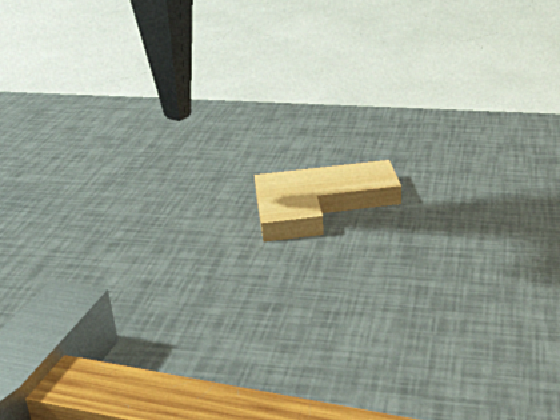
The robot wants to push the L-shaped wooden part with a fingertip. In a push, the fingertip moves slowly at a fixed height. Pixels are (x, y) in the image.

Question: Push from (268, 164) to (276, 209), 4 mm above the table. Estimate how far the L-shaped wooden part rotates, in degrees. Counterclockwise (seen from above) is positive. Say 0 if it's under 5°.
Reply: 37
